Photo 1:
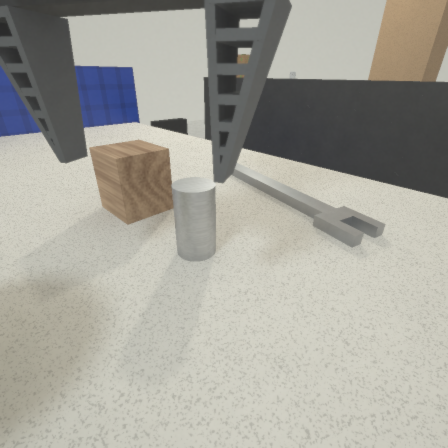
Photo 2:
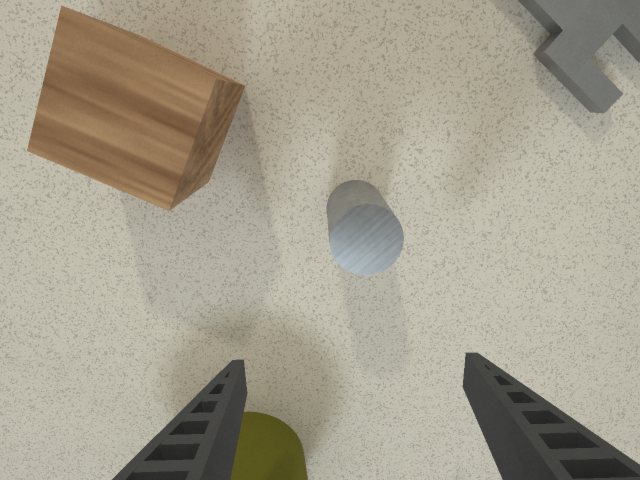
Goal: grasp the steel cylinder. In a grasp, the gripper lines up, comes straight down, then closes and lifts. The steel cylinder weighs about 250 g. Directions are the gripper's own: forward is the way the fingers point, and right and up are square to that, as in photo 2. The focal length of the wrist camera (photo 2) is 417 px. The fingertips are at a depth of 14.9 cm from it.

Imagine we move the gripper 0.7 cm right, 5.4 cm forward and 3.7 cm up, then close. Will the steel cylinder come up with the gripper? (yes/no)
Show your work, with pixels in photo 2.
Open fingertips: (272, 232) and (445, 227)
Their height above the table: 1.9 cm
Way in: clear.
The fingers overlap it by 3.1 cm from their tips.
Width at the pads: 2.7 cm
Once gripped, the pads press on it head-on.
Weight: about 250 g
Center of mass: (360, 222), 0.6 cm horizontally from the middle of where it's gripped
The pads can hold that.
Answer: yes

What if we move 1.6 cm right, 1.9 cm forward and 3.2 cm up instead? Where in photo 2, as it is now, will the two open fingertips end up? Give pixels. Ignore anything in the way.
(287, 271) and (495, 264)

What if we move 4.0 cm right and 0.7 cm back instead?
(358, 386) and (588, 379)

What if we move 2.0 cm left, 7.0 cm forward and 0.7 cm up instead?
(228, 280) and (380, 275)

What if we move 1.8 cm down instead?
(250, 418) and (460, 412)

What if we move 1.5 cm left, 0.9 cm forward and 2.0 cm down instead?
(214, 406) and (413, 401)

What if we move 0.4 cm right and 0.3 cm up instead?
(256, 369) and (476, 363)
